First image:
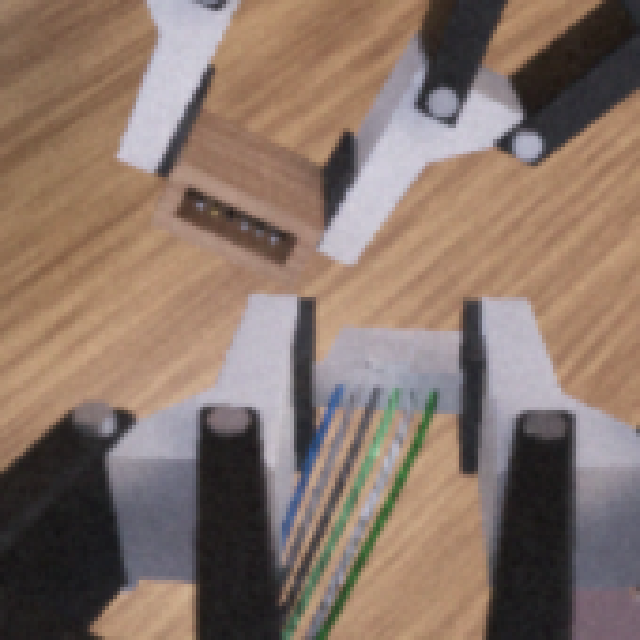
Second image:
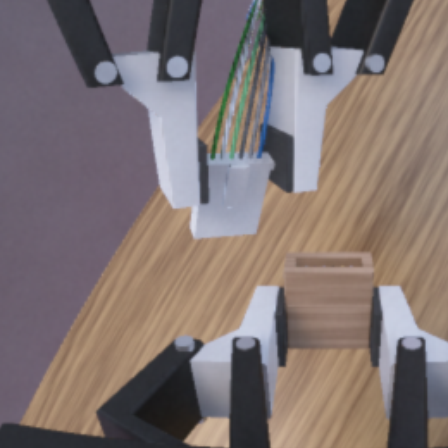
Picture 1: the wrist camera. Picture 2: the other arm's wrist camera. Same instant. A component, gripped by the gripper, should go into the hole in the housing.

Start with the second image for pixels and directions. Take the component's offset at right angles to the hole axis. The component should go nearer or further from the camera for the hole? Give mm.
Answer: Nearer, 6.3 mm.
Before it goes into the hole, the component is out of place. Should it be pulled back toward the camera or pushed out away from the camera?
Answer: Pulled back
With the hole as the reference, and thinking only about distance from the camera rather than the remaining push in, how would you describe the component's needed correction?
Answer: Closer to the camera
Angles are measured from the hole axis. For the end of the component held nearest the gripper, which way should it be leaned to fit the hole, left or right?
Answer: left
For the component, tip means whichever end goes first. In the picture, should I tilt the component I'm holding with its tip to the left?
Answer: No
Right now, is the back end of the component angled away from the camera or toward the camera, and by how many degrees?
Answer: Toward the camera, 12 degrees
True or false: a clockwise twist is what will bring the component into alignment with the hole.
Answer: True
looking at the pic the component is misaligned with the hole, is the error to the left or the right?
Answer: to the left
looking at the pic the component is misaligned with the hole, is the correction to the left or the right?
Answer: to the right
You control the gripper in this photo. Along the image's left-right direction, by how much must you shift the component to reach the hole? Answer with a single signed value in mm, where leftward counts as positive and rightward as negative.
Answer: -28.8 mm
